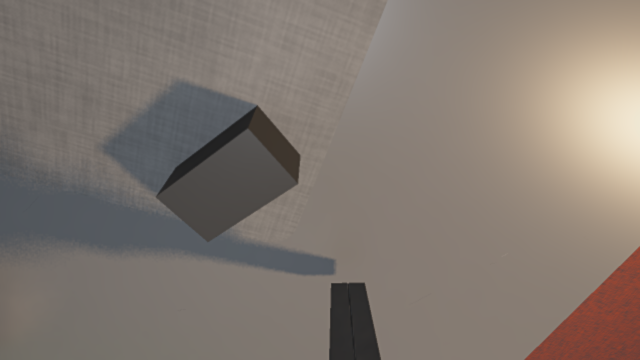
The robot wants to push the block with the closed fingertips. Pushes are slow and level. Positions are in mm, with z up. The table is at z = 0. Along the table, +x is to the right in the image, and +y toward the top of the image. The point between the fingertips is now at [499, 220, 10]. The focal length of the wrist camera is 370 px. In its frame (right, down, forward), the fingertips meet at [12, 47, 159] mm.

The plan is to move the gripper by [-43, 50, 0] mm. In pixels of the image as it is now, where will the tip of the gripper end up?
[231, 192]

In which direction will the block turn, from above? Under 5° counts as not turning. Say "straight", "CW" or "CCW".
CW
